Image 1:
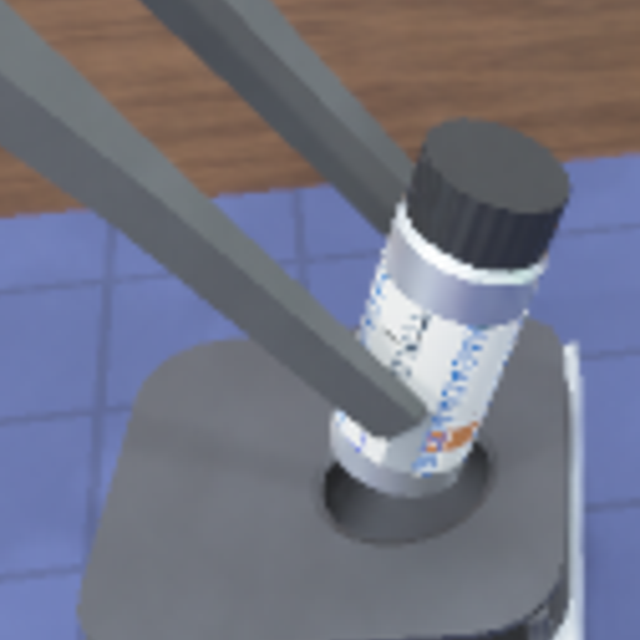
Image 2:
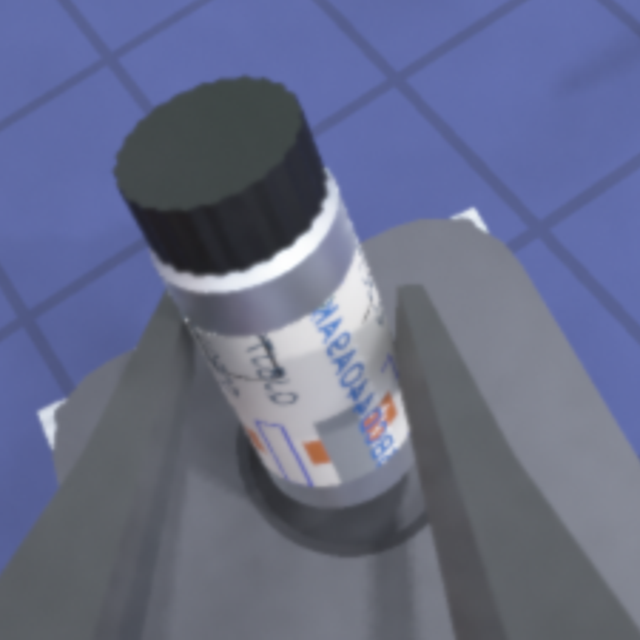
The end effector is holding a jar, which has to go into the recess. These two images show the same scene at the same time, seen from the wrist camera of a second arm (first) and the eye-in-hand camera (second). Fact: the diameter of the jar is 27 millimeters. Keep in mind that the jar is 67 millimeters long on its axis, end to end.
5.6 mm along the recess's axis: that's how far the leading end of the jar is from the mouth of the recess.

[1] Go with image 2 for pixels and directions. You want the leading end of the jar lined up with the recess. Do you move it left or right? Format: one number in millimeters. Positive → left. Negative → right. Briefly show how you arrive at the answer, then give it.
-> Leading end at (345, 443), recess at (346, 443)
Gap along the axis ≈ 5.6 mm
Pushed straight in, it lands at (346, 450)
Its miss has a component of 0.1 px right
Scale that way ≈ 5.84 px/mm
Offset = 0.1 / 5.84 = 0.0 mm
Final answer: 0.0

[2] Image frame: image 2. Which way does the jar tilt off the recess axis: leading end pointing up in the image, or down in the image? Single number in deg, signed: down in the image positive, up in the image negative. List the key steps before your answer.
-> Leading end at (345, 443)
50 mm back along its center line: (250, 235)
If it were straight, that would be at (331, 359)
The difference has a component of 140.4 px up in the image
At about 7.15 px/mm, that's 140.4 / 7.15 = 19.6 mm
Its tail end leans asin(19.6 / 50) = 23° that way, so its leading end points down in the image
Final answer: 23

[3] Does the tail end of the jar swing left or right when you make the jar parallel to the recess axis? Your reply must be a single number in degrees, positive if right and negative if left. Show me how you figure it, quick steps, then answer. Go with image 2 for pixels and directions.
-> Leading end at (345, 443)
50 mm back along its center line: (250, 235)
If it were straight, that would be at (331, 359)
The difference has a component of 82.3 px left
At about 7.59 px/mm, that's 82.3 / 7.59 = 10.8 mm
Its tail end leans asin(10.8 / 50) = 12° that way, so its leading end points right
Final answer: 12

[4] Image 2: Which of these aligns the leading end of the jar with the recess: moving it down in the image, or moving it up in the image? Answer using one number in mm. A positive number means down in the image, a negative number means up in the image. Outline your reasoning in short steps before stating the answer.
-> Leading end at (345, 443), recess at (346, 443)
Gap along the axis ≈ 5.6 mm
Pushed straight in, it lands at (346, 450)
Its miss has a component of 7.6 px down in the image
Scale that way ≈ 5.77 px/mm
Offset = 7.6 / 5.77 = 1.3 mm
Final answer: -1.3
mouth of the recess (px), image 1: (404, 475)
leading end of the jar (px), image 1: (393, 453)
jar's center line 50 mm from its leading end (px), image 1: (467, 250)
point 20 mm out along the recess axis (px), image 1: (383, 400)
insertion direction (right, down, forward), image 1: [0.14, 0.63, 0.77]
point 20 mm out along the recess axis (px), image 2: (341, 415)
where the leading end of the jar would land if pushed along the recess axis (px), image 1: (399, 473)

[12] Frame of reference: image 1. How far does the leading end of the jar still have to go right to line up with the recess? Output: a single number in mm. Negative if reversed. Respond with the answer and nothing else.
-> 1.0
